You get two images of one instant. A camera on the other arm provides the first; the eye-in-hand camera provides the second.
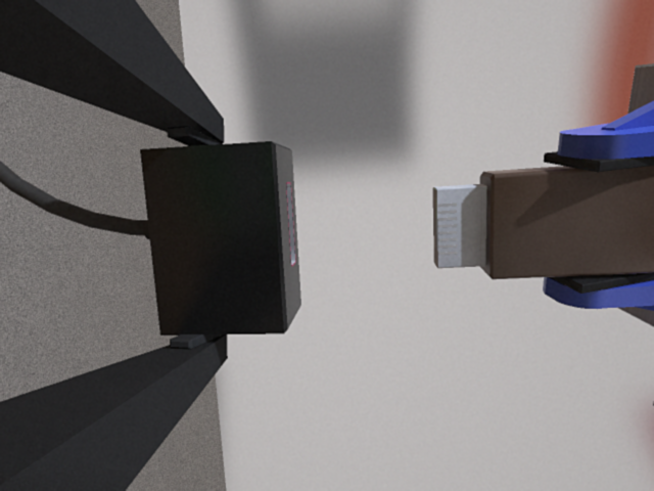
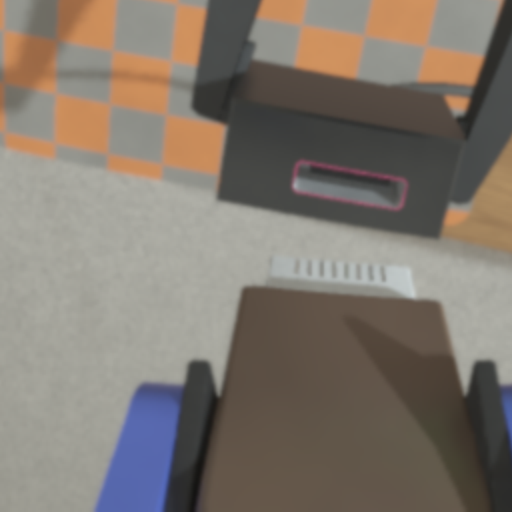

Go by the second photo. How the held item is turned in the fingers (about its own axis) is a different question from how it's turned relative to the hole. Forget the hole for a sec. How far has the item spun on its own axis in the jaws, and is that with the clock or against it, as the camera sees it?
6 degrees with the clock

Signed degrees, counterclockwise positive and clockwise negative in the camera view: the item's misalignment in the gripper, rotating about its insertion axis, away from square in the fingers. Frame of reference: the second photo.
-6°

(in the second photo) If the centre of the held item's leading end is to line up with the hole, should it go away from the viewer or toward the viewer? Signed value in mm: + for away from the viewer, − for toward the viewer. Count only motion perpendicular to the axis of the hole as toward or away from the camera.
1.3

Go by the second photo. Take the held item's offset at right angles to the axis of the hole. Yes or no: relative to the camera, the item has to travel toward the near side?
No

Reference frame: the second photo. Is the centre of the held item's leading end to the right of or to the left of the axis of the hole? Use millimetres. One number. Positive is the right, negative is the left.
-1.6

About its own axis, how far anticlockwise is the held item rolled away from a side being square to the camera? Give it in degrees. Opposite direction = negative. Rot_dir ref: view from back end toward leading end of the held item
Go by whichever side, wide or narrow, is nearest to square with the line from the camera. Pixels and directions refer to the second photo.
-7

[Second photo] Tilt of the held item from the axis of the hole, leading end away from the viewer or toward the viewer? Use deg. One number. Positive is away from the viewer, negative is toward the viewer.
-1

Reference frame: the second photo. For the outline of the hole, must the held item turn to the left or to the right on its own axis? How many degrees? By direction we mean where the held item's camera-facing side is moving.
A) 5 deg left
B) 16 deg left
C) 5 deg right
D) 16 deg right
C

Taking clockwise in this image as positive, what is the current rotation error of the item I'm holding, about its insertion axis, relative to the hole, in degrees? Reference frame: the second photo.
-5°

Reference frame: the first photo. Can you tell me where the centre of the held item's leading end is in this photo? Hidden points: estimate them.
[434, 227]

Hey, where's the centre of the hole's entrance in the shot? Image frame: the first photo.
[291, 224]

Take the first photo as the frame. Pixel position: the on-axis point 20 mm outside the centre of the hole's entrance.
[385, 220]

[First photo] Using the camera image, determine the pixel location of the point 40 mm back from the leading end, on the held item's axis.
[643, 216]

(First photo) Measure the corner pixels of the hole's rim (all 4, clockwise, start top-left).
[286, 183], [290, 183], [295, 261], [291, 265]

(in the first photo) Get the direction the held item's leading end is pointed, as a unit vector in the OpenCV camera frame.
[-0.99, 0.05, 0.09]

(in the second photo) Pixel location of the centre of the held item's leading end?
[338, 275]

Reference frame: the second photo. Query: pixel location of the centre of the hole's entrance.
[349, 185]

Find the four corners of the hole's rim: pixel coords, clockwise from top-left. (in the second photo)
[298, 161], [406, 181], [399, 208], [293, 189]

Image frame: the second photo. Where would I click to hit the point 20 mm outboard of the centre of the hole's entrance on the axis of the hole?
[351, 245]

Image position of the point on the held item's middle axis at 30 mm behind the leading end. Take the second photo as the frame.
[341, 457]

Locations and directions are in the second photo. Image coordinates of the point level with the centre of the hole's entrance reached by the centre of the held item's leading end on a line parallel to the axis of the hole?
[339, 178]

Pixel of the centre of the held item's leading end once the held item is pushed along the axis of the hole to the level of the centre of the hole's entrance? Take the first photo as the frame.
[290, 233]
